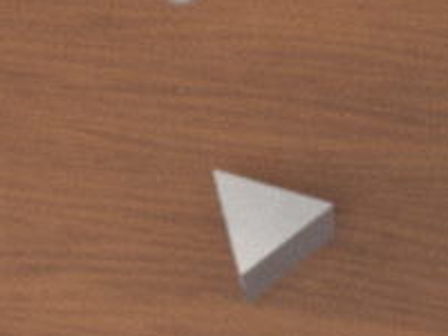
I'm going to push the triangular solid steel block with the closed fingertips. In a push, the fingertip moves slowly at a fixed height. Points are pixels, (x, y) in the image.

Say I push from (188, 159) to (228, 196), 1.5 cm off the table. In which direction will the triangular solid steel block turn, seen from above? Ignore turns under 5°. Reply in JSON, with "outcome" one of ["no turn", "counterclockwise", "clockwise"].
{"outcome": "no turn"}
